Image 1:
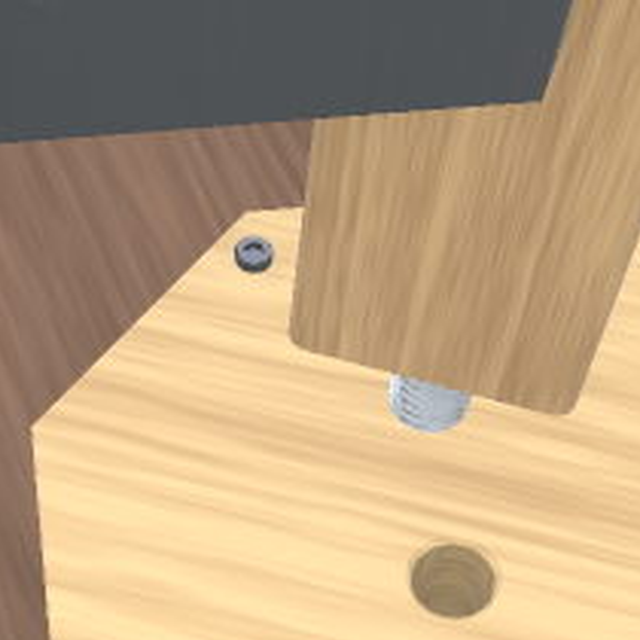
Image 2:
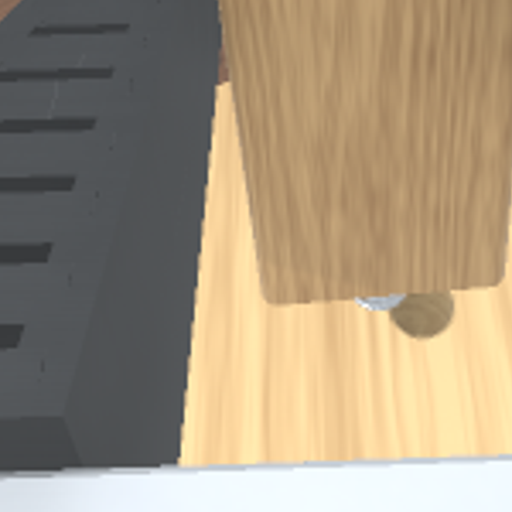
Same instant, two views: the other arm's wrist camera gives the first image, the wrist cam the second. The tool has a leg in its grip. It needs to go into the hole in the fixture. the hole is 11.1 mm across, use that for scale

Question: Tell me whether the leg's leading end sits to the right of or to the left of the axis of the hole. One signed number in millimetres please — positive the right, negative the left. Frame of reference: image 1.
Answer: -8.0
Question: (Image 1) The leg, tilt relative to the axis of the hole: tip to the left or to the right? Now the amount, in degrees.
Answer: left, 2°
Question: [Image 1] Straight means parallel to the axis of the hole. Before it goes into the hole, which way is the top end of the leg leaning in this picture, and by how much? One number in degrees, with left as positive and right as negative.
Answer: -2°
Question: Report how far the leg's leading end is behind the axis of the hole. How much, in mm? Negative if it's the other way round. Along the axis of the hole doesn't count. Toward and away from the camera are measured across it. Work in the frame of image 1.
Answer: 8.1
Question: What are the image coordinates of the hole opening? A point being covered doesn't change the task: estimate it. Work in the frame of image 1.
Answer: (453, 577)
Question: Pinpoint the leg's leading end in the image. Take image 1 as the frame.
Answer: (428, 399)
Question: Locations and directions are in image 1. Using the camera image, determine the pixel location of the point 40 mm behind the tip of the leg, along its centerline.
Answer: (490, 149)
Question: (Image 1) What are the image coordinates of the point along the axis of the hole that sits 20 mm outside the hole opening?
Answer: (476, 489)
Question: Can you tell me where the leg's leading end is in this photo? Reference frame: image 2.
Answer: (378, 280)
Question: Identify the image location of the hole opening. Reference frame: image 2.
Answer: (421, 301)
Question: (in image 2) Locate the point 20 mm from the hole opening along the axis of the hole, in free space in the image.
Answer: (422, 238)
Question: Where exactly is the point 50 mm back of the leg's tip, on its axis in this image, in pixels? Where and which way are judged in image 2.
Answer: (371, 52)
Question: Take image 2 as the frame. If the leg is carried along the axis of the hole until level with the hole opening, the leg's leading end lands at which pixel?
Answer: (381, 356)
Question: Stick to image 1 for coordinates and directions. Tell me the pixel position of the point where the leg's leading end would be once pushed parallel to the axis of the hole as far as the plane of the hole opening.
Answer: (406, 513)
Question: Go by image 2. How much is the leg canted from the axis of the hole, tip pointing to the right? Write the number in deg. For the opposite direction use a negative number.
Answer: 0
